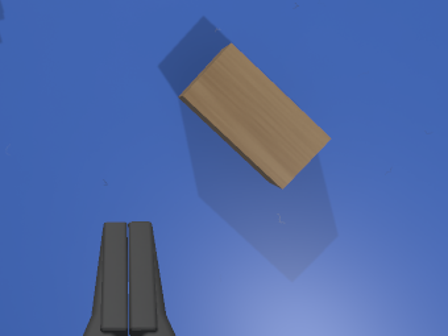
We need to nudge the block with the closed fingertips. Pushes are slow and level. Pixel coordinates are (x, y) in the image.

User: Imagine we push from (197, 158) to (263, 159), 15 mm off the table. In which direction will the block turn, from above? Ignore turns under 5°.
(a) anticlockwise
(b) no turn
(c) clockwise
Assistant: a
